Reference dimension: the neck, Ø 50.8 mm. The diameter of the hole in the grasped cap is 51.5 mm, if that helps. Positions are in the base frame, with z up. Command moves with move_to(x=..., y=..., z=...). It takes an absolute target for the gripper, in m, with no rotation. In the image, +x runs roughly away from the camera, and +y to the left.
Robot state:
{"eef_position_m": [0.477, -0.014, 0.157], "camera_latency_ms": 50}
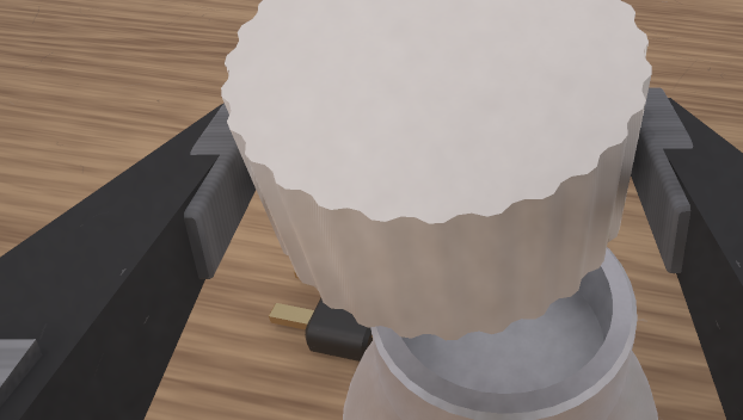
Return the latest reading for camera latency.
50 ms
